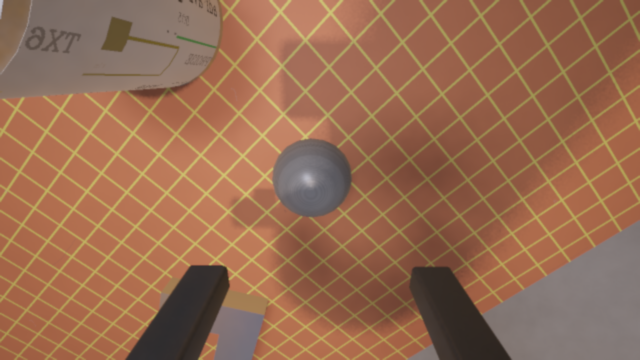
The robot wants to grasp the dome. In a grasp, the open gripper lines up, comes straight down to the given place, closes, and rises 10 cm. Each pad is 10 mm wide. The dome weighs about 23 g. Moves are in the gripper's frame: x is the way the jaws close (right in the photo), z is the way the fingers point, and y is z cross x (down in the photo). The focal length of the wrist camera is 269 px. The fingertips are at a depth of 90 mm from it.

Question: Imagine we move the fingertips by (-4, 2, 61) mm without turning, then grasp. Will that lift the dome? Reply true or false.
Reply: false

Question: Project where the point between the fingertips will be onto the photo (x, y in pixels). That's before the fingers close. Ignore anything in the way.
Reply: (313, 202)

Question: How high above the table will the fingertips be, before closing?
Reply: 34 mm
